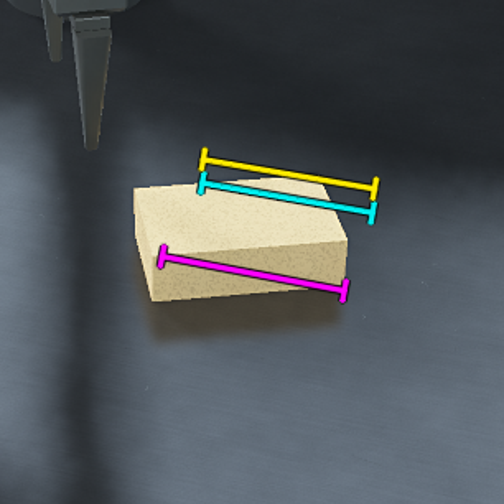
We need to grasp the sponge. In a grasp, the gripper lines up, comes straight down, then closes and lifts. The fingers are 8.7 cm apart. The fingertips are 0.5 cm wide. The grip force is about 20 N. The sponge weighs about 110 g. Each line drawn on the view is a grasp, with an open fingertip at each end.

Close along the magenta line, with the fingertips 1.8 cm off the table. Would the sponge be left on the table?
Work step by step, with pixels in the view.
Open fingertips: [162, 256] and [344, 290]
Way in: a finger hits the sponge at [162, 239].
Answer: Yes
